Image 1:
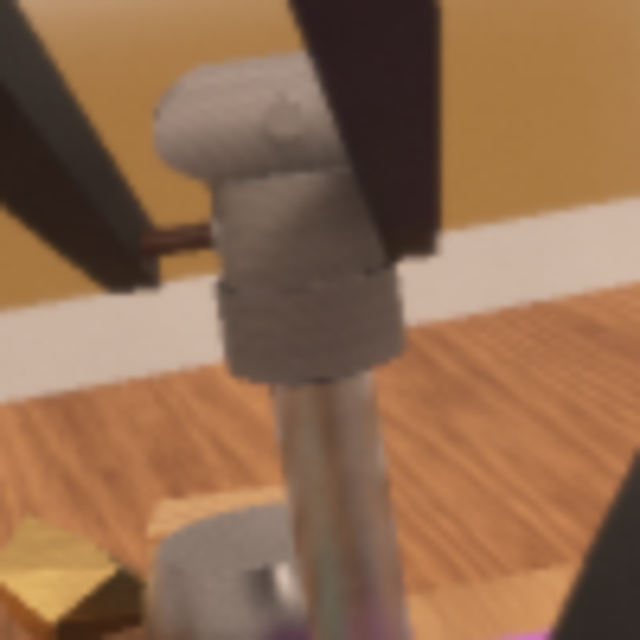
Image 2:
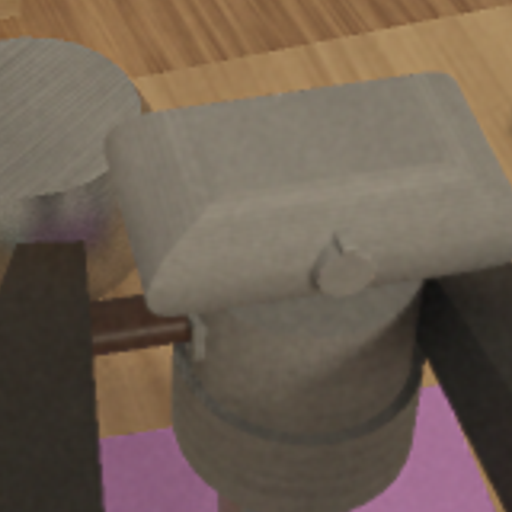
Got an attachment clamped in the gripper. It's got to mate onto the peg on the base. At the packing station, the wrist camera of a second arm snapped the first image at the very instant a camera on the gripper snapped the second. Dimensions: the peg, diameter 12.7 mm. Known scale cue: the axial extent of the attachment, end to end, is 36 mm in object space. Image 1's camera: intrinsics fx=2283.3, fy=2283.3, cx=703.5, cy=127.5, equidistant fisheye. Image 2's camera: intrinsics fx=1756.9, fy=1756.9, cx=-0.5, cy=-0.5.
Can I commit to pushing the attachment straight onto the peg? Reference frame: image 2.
Yes. It's lined up and straight, so slide it straight on.
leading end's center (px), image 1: [317, 359]
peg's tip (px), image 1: [319, 371]
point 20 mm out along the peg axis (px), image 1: [295, 207]
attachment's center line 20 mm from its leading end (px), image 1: [293, 195]
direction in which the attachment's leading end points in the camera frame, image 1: [0.11, 0.98, 0.15]
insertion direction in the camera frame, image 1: [0.11, 0.98, 0.15]
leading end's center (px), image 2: [291, 417]
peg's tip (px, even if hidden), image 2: [290, 427]
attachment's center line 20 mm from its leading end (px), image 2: [303, 271]
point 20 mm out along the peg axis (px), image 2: [302, 283]
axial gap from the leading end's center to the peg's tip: 1 mm
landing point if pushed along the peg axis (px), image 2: [290, 427]
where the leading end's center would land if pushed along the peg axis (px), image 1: [319, 371]
